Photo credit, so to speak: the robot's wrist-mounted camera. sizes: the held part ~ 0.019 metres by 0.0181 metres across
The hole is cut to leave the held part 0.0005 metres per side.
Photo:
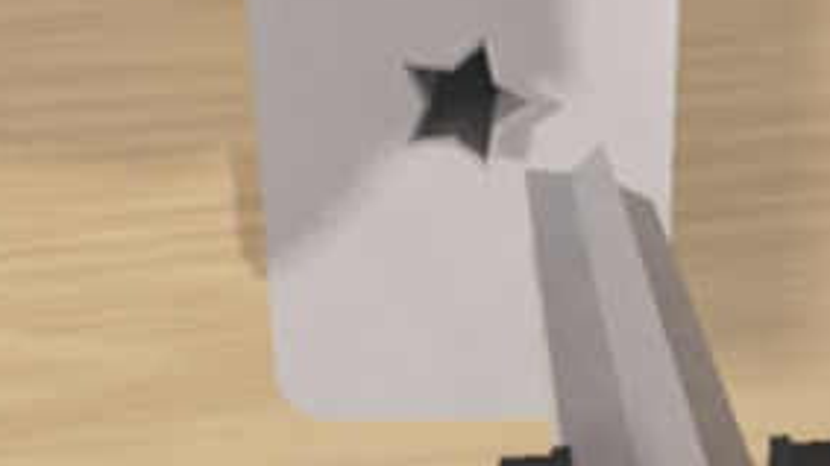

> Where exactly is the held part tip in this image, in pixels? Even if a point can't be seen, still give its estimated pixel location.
[582, 204]
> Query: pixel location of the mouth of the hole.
[465, 105]
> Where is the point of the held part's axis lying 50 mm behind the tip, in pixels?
[630, 402]
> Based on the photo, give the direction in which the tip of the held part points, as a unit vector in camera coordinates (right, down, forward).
[-0.07, -0.37, 0.93]
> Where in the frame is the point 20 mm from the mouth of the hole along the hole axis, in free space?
[459, 139]
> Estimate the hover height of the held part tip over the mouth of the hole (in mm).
33.8 mm
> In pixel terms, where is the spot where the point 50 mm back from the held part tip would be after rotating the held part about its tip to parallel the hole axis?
[605, 371]
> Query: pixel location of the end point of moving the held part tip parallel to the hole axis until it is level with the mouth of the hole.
[573, 136]
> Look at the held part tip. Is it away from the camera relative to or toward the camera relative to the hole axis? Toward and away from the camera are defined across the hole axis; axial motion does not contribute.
Away
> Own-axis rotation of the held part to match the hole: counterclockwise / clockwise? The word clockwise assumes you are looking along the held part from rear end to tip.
Clockwise
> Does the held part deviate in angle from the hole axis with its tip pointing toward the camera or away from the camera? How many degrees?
Toward, 4 deg
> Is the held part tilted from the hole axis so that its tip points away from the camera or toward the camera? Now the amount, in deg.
Toward, 4 deg
